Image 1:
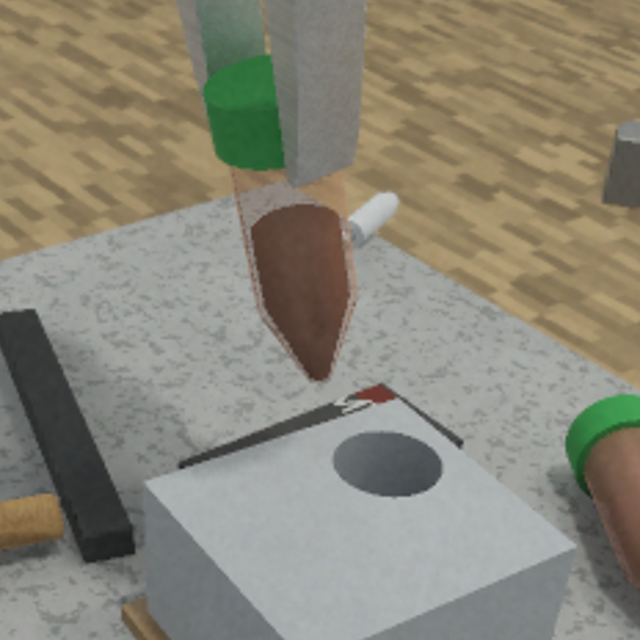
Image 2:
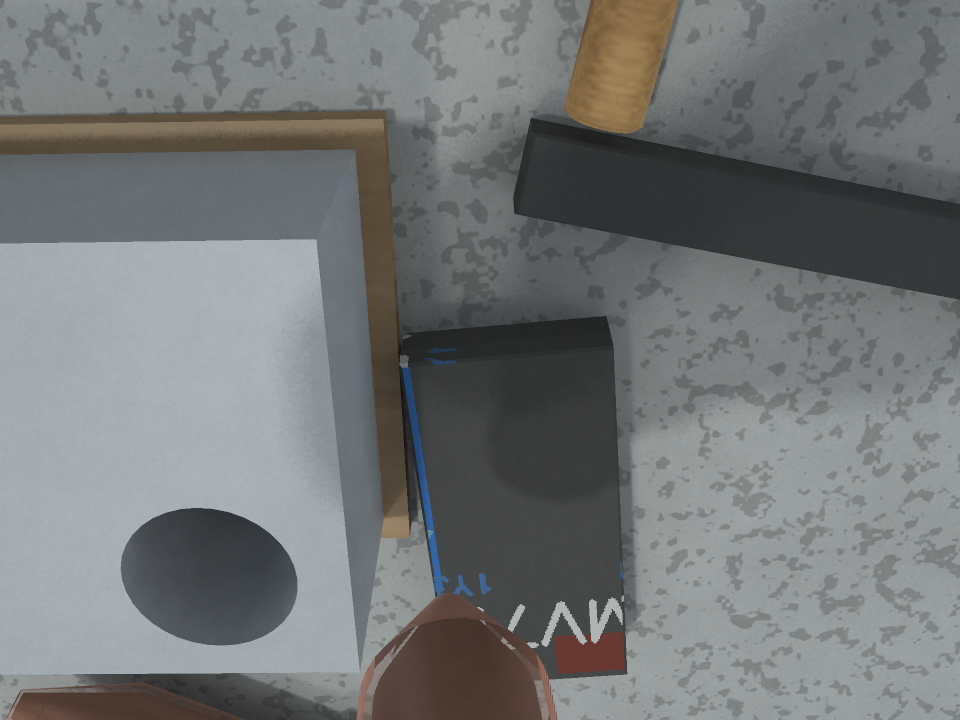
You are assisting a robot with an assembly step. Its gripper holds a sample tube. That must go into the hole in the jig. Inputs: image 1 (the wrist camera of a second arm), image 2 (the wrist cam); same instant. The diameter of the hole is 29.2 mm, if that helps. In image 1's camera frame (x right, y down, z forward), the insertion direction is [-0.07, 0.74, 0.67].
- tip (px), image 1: x=319, y=377
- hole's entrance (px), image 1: x=387, y=463
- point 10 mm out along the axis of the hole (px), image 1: x=391, y=431
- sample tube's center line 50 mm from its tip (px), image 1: x=293, y=213
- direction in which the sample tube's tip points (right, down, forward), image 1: [0.13, 0.70, 0.70]
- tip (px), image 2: x=448, y=611
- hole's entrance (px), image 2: x=209, y=579
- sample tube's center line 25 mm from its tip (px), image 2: x=455, y=705
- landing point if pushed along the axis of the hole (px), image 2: x=449, y=600
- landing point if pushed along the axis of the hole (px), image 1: x=318, y=384
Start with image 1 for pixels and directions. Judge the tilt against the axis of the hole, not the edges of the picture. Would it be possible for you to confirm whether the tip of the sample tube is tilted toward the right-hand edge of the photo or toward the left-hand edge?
It is tilted toward the right-hand edge.
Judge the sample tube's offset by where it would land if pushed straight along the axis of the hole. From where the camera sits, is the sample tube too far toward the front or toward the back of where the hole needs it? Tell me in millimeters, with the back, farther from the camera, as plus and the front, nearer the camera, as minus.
+34.0 mm
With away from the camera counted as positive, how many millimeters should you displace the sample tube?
-34.0 mm
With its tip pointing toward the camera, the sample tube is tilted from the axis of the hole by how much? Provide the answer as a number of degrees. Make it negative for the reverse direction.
-3
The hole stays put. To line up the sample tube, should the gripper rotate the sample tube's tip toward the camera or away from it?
Rotate the tip 3° toward the camera.
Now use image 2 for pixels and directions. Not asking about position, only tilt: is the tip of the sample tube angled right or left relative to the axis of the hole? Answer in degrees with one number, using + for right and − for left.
-2
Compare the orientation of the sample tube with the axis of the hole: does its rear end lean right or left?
right
